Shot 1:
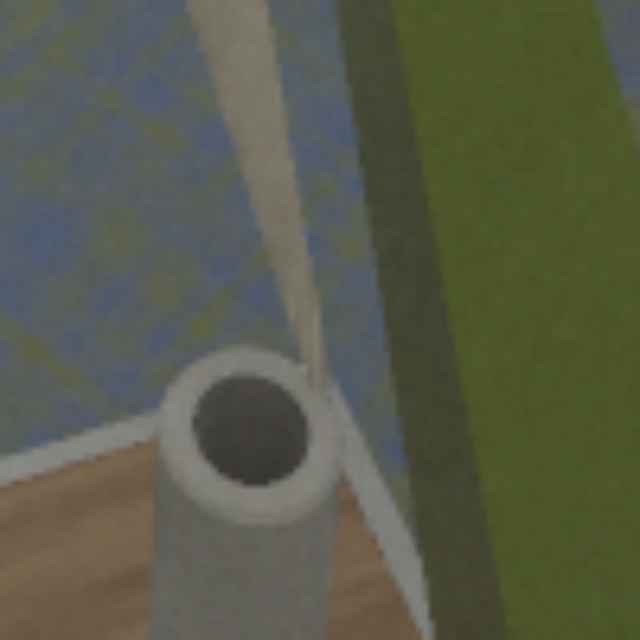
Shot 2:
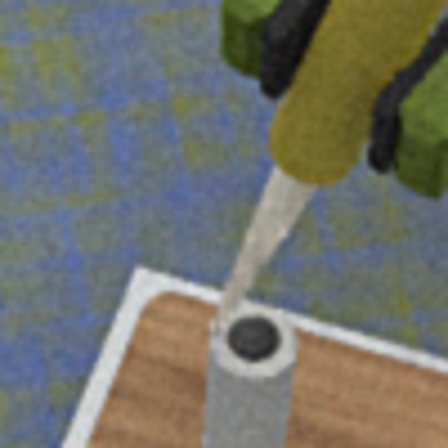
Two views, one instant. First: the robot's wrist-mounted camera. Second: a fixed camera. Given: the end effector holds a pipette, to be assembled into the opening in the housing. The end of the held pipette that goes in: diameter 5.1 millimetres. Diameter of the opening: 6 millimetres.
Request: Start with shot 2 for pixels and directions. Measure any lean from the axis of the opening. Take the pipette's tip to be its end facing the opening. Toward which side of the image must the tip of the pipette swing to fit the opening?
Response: Right
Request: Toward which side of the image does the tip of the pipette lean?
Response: Left
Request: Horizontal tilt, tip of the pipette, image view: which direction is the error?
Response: Left
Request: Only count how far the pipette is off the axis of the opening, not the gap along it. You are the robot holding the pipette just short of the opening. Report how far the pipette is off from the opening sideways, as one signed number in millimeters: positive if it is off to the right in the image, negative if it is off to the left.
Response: -4.5 mm
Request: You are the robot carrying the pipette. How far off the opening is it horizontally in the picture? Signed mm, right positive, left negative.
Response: -4.5 mm
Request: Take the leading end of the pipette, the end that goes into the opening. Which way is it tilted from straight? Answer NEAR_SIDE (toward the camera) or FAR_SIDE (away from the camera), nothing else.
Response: FAR_SIDE
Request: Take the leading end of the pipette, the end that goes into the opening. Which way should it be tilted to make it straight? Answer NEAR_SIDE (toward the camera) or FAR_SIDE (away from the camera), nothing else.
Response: NEAR_SIDE
